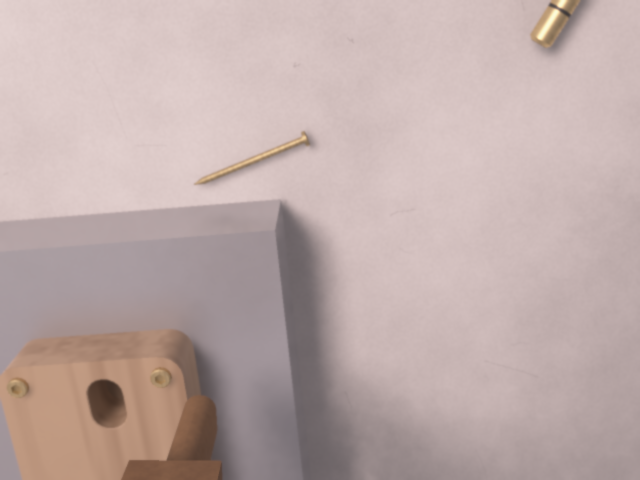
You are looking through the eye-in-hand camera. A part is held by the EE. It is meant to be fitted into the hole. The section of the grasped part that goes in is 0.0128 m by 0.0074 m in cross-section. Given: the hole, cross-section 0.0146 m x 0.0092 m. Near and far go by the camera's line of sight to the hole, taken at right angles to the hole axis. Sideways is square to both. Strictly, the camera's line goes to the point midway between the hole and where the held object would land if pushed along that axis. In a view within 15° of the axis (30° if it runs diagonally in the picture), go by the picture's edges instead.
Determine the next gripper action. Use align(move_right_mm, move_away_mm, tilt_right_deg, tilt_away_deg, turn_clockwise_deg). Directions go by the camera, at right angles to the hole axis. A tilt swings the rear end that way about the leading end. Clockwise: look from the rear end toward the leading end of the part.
align(-22.4, 16.9, 0, 0, -5)
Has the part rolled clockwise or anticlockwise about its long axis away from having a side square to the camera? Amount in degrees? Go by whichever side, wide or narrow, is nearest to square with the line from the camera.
Anticlockwise, 17 degrees
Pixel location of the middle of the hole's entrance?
(107, 404)
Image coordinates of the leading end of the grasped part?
(201, 419)
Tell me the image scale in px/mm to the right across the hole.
4.0
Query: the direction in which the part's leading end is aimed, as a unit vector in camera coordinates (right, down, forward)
[0.01, -0.34, 0.94]
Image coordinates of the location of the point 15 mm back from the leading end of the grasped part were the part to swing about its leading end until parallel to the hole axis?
(189, 458)
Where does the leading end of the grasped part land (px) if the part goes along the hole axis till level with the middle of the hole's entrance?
(211, 381)
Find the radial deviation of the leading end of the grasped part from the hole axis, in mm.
28.1 mm
